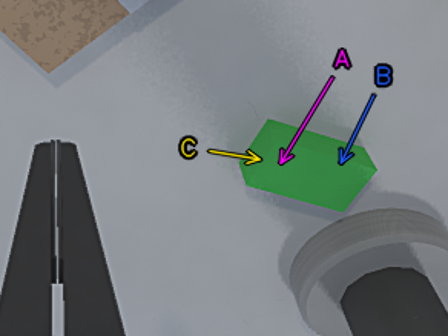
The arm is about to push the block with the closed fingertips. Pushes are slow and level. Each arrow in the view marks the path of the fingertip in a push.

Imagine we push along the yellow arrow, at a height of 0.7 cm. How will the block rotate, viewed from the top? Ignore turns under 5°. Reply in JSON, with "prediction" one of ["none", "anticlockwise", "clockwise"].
{"prediction": "none"}
